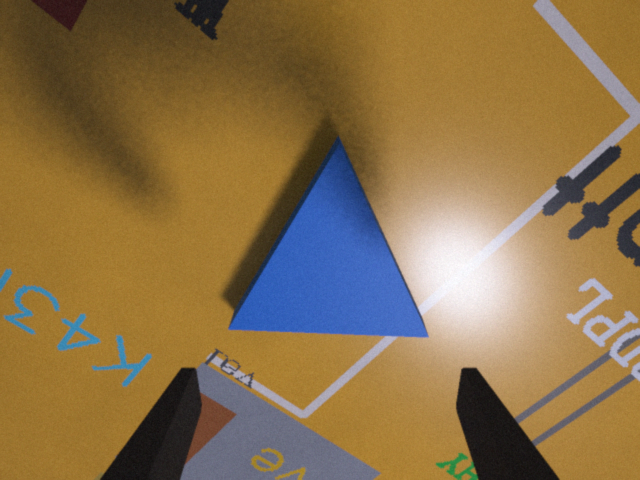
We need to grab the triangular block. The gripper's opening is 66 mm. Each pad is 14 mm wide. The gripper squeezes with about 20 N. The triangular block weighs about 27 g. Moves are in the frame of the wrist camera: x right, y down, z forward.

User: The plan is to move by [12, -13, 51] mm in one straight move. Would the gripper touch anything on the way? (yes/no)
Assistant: yes
